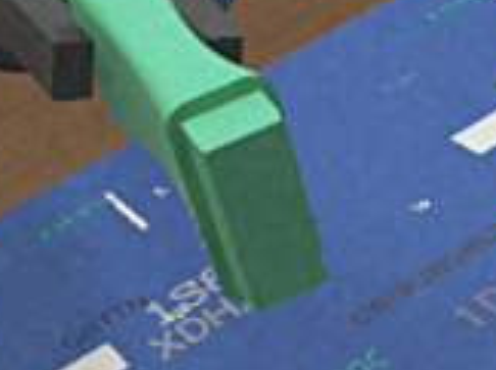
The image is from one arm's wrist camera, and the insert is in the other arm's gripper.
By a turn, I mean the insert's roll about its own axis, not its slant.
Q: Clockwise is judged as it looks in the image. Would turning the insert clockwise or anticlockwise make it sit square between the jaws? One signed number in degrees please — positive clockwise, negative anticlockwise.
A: +22
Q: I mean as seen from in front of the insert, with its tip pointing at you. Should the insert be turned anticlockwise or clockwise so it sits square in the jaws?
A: Clockwise
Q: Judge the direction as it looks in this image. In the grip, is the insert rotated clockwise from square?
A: No
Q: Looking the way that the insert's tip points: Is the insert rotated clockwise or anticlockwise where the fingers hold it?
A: Clockwise
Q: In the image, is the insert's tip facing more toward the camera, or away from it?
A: Toward
